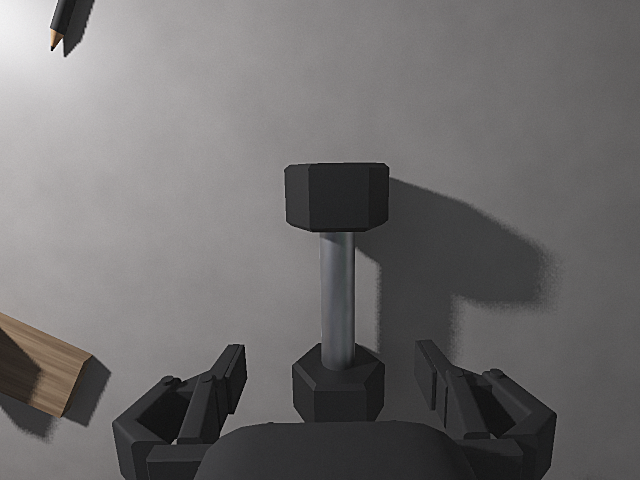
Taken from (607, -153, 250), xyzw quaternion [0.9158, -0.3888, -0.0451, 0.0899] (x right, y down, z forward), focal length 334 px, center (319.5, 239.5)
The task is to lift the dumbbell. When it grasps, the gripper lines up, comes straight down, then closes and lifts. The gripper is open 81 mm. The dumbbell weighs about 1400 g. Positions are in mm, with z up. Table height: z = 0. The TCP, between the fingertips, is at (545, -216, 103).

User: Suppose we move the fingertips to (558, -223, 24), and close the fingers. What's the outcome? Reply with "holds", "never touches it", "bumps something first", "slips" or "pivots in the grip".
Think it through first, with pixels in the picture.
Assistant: Open fingertips: (292, 293) and (405, 290)
Their height above the table: 24 mm
Way in: clear.
The fingers overlap it by 18 mm from their tips.
Width at the pads: 23 mm
Once gripped, the pads press on it head-on.
Weight: about 1400 g
Center of mass: (337, 296), 1 mm horizontally from the middle of where it's gripped
The pads can hold that.
Answer: holds

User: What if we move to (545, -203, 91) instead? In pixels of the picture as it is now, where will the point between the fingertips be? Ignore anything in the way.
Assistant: (311, 330)

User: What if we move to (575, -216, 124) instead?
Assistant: (382, 339)

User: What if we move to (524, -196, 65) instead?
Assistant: (280, 324)

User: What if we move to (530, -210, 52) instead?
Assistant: (304, 324)

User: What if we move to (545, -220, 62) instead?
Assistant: (333, 325)

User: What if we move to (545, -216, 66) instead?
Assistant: (328, 324)

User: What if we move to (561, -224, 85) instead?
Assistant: (361, 330)
